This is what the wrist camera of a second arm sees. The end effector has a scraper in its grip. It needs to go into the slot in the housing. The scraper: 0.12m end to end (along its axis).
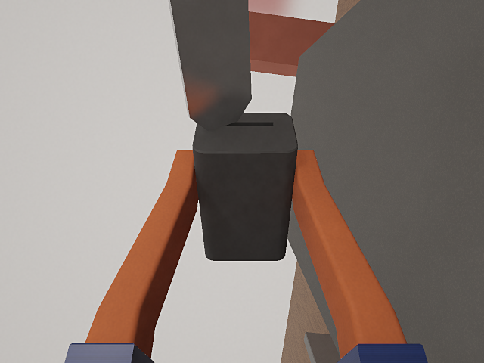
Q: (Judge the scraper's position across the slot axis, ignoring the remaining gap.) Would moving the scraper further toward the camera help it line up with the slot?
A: No
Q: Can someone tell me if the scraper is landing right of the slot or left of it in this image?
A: It's landing left of it.
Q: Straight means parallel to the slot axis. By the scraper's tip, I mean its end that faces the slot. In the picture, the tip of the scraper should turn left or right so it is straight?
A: left
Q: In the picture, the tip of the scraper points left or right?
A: right
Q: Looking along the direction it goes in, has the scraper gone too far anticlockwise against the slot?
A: Yes
